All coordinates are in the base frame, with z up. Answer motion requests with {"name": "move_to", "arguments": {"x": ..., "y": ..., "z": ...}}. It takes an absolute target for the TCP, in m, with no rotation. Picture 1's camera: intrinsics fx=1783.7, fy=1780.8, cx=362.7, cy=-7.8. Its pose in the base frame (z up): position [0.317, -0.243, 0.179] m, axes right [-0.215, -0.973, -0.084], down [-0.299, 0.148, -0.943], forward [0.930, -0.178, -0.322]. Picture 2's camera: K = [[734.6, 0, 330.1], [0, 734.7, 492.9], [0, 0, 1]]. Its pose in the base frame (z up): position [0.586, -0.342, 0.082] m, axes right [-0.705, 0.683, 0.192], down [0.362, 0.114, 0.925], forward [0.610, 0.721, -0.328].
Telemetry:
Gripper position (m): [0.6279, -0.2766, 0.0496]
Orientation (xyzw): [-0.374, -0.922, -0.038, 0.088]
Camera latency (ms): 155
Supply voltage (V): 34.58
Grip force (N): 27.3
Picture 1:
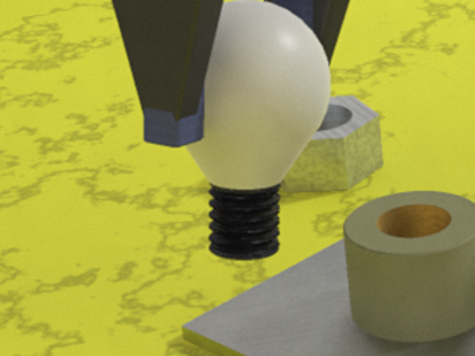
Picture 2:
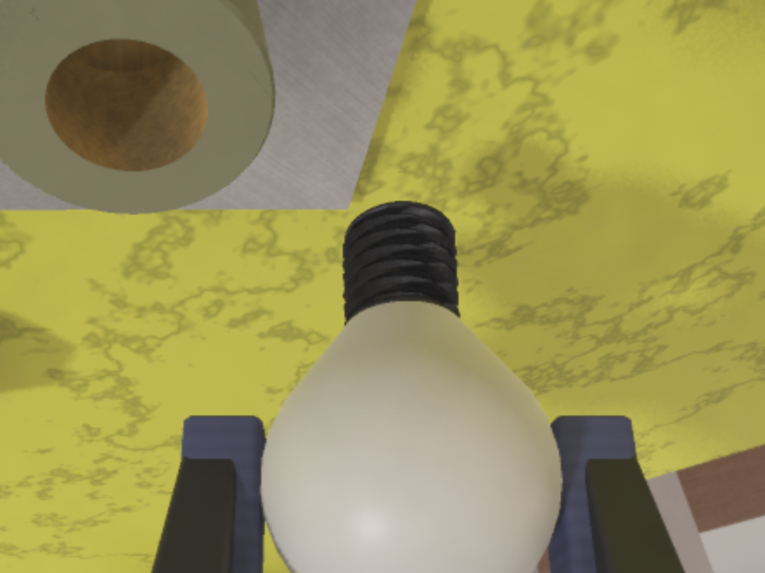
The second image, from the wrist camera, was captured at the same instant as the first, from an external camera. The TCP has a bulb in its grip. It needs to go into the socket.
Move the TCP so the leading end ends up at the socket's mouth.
{"name": "move_to", "arguments": {"x": 0.6328, "y": -0.3111, "z": 0.0470}}

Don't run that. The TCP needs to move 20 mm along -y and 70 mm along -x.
{"name": "move_to", "arguments": {"x": 0.5579, "y": -0.2966, "z": 0.0496}}
